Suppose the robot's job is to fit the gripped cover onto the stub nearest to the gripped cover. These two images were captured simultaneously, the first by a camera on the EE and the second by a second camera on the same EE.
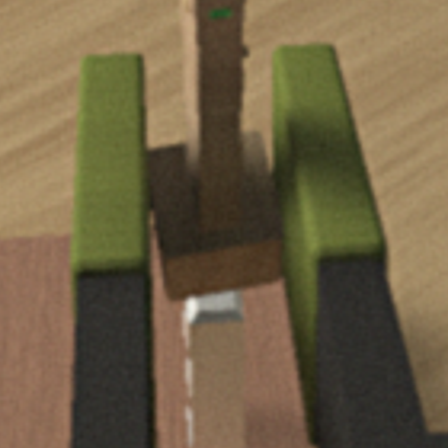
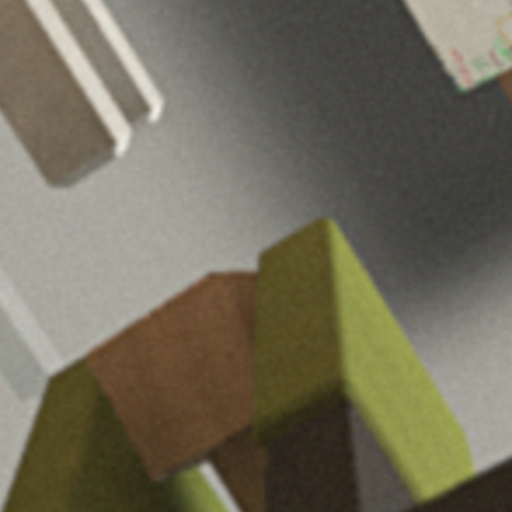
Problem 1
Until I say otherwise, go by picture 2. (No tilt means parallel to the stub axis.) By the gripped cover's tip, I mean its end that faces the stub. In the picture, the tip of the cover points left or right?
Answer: right

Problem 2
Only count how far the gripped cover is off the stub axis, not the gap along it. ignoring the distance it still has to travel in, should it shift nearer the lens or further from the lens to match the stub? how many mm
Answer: further from the lens, 3.5 mm

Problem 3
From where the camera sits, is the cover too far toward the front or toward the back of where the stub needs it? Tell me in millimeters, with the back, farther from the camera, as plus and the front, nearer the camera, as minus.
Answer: -3.5 mm

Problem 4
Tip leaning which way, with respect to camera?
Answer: Away from the camera.

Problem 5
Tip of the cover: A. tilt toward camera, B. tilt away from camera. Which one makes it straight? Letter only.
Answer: A

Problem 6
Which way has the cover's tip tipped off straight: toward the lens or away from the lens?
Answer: Away from the lens, by 19°.

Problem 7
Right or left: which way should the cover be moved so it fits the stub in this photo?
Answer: right

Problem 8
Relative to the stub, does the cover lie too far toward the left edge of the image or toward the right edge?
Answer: It lies too far toward the left edge.

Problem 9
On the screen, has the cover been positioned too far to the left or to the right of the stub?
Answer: It has been positioned too far to the left.
